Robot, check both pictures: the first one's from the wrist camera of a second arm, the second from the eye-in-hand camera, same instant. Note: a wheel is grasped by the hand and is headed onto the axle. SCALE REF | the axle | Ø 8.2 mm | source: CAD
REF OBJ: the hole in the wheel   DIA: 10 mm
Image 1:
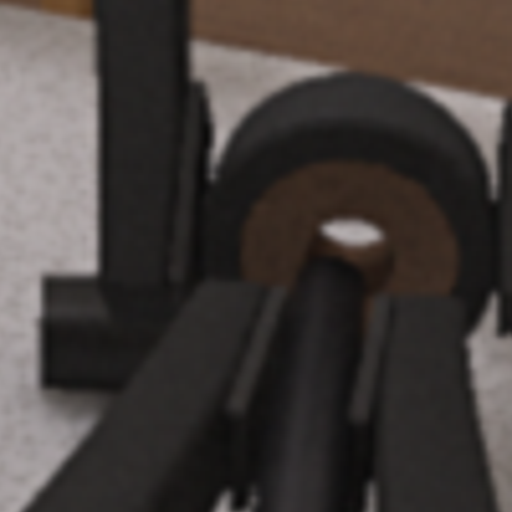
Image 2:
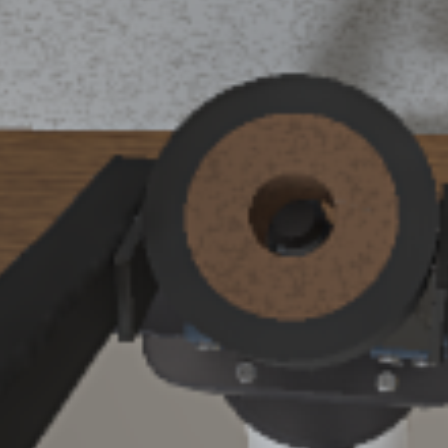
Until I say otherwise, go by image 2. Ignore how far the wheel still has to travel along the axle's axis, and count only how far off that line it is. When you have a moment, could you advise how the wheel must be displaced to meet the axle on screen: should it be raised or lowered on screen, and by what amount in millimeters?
Raised, 3 mm

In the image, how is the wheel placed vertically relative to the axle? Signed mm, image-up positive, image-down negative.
-3 mm

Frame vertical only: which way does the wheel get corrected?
Toward the top

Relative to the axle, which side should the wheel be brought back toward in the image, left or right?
Left

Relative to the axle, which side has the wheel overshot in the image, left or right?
Right

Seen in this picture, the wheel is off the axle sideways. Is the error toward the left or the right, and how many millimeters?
Toward the right, 2 mm
